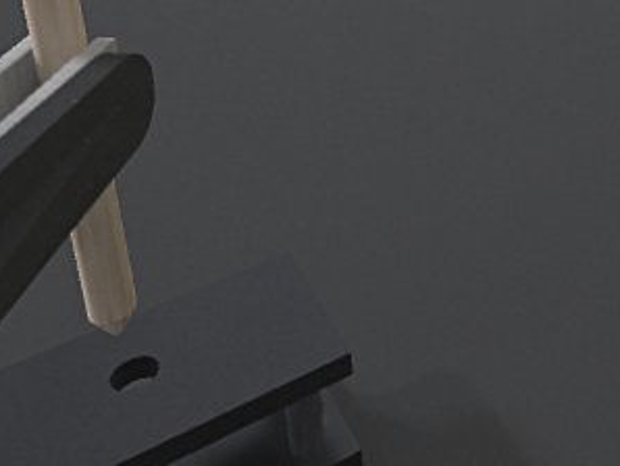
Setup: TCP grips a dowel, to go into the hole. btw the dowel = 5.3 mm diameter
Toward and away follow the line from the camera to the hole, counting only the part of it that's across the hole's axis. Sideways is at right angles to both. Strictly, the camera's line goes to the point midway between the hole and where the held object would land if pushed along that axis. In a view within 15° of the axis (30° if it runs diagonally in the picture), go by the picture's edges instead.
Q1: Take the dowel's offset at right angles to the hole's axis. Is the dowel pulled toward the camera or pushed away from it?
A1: pulled
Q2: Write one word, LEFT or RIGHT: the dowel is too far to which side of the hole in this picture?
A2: LEFT
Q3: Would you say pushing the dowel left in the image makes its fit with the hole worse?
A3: Yes
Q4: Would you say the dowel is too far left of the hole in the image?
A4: Yes
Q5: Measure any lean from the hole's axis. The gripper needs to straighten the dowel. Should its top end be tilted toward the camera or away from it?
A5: toward
